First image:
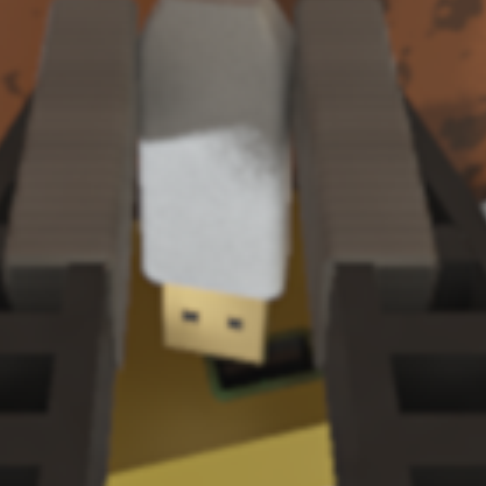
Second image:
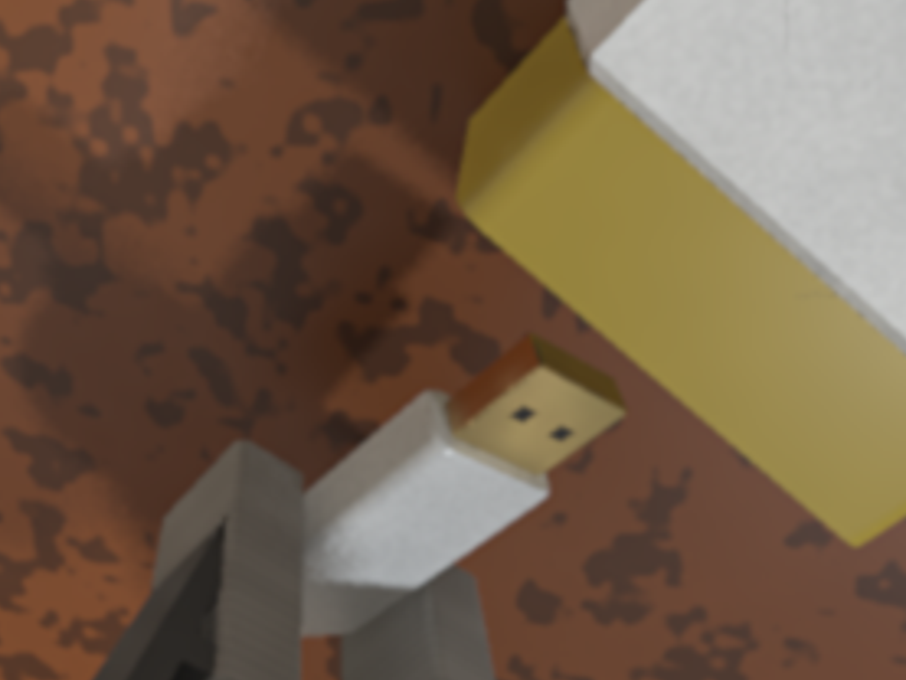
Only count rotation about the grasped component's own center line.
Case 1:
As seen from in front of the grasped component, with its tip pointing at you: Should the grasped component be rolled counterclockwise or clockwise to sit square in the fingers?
clockwise

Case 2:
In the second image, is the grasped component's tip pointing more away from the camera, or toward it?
toward

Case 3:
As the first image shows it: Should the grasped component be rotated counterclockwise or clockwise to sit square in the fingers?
counterclockwise

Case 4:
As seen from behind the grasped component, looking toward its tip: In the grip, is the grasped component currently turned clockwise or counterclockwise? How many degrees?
clockwise, 11°

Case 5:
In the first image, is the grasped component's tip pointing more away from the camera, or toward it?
away
